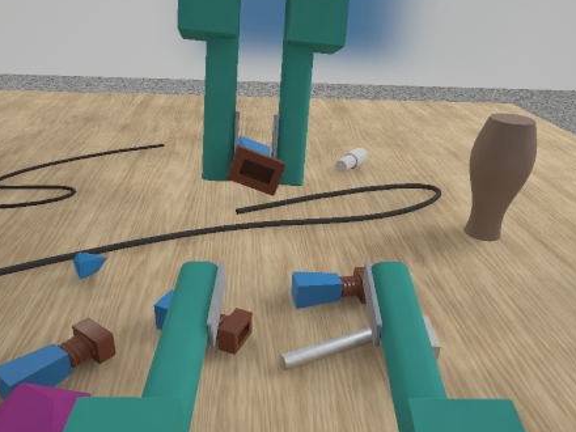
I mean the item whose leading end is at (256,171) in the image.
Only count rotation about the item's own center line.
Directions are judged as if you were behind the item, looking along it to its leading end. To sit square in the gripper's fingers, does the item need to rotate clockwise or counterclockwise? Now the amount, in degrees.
clockwise, 17°
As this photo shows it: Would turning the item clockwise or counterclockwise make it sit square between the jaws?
counterclockwise
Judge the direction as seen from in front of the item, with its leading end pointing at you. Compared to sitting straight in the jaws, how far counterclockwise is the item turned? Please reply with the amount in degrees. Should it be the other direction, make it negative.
-17
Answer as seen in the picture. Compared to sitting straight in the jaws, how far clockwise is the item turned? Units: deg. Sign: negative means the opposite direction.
17
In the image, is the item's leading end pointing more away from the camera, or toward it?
toward
